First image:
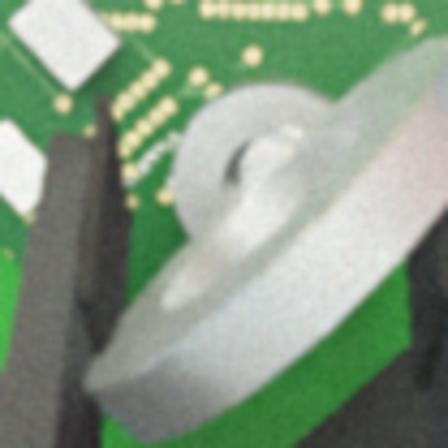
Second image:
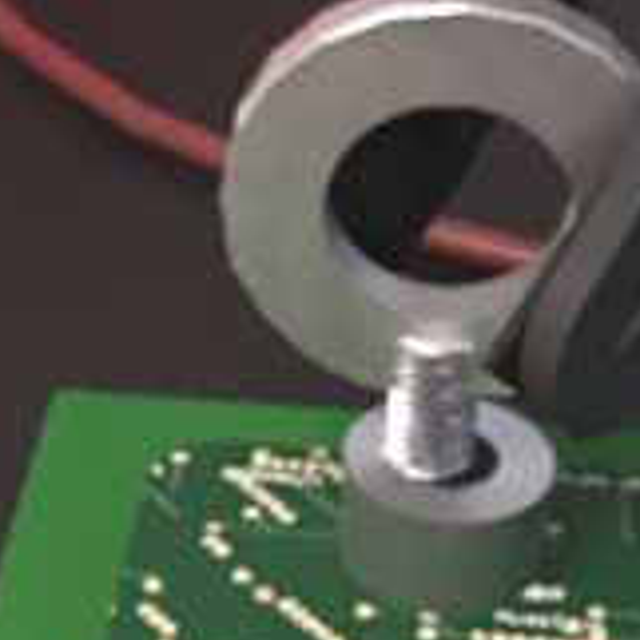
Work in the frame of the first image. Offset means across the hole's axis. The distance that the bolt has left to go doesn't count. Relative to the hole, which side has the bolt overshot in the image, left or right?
Right

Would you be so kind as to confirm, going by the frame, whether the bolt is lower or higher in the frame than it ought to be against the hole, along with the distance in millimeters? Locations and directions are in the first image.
Higher, 1.5 mm

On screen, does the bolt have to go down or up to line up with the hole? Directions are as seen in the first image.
Down
